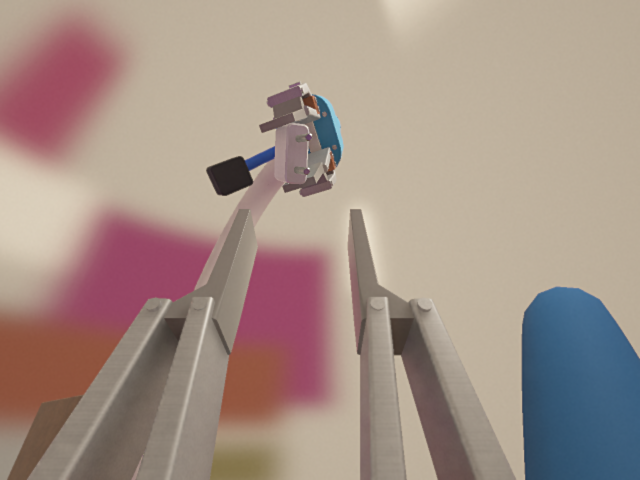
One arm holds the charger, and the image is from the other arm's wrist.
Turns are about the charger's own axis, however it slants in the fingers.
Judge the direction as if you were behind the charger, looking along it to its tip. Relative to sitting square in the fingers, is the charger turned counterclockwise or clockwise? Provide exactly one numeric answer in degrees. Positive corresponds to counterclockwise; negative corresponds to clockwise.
24
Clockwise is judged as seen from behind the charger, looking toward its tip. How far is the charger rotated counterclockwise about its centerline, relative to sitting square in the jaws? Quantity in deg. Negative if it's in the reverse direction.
24
